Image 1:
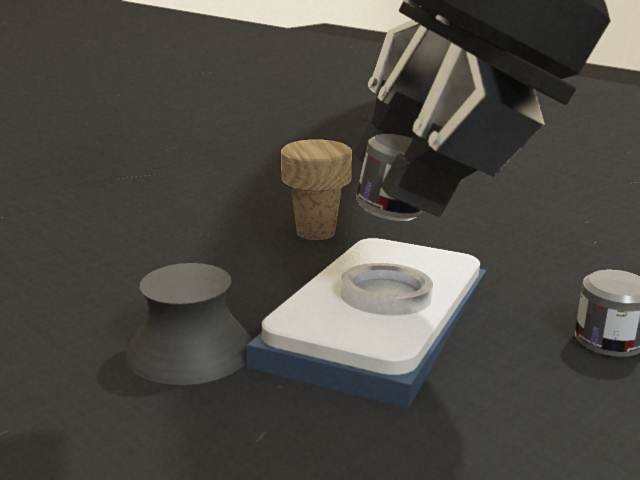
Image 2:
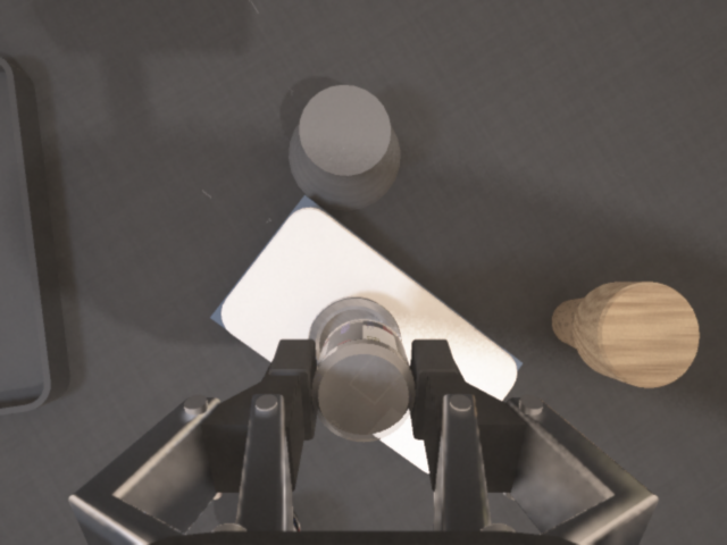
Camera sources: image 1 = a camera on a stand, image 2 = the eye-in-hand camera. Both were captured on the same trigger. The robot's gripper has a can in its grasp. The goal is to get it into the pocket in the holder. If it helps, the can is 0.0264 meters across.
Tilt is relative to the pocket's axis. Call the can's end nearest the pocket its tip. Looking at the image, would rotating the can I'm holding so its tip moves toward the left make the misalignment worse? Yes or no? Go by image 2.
No
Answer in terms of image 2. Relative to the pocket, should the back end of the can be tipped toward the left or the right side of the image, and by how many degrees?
Toward the right side, 6 degrees
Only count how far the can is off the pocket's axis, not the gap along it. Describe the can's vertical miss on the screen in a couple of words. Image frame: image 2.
Too far up
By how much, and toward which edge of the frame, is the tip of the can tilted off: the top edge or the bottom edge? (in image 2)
8° toward the top edge
